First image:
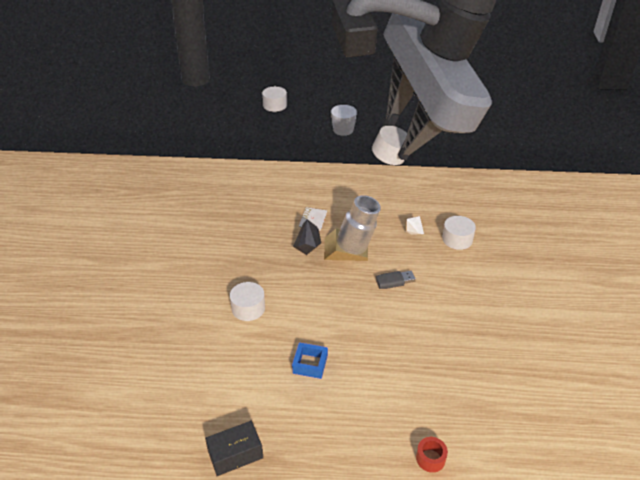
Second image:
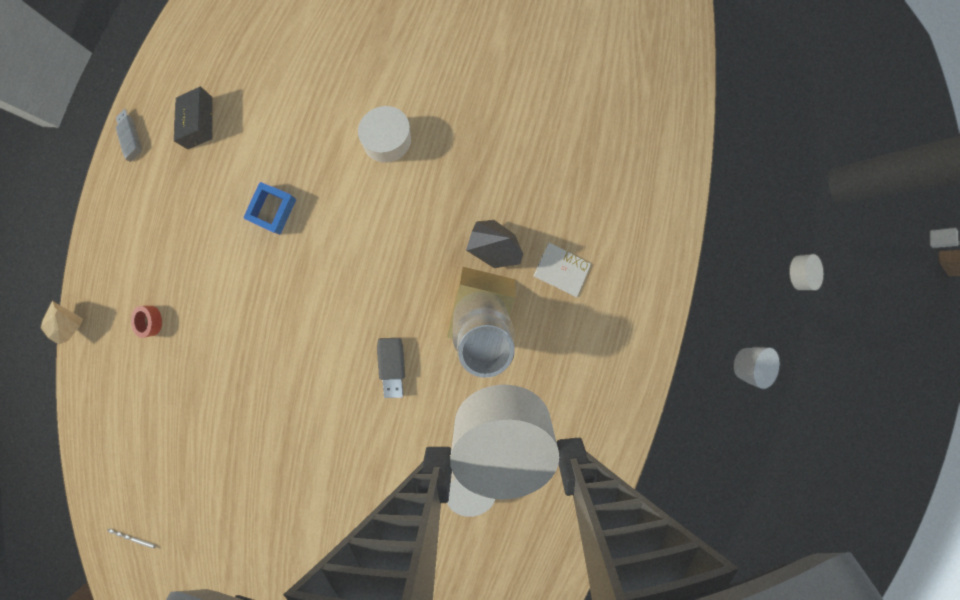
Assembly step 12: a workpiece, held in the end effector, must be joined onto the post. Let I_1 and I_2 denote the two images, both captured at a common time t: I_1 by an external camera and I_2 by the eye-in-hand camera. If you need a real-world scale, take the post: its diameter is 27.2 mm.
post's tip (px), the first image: (367, 204)
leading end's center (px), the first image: (388, 153)
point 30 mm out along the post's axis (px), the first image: (377, 180)
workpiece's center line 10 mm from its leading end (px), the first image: (392, 145)
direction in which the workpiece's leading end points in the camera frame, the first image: [-0.31, 0.66, 0.68]
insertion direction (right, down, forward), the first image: [-0.26, 0.71, 0.66]
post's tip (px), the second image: (486, 352)
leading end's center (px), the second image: (502, 424)
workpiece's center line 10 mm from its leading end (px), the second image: (503, 443)
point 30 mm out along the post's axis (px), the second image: (490, 381)
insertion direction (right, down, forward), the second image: [-0.05, -0.26, 0.96]
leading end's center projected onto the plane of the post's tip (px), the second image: (489, 353)
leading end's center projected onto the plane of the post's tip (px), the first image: (367, 203)
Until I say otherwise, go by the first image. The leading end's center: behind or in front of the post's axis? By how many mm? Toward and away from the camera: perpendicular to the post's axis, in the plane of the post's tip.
behind, 1.5 mm
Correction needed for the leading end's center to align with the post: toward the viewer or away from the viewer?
toward
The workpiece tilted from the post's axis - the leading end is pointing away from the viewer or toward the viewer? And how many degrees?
away, 2 deg
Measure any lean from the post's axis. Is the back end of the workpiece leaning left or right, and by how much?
Right, 4°
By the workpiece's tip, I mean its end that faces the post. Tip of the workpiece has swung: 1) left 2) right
1
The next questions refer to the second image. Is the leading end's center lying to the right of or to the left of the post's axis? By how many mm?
right, 1.5 mm
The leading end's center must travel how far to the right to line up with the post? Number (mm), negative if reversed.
-1.5
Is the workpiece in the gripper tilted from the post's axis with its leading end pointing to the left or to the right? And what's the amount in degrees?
right, 4 deg
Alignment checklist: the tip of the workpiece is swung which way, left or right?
right
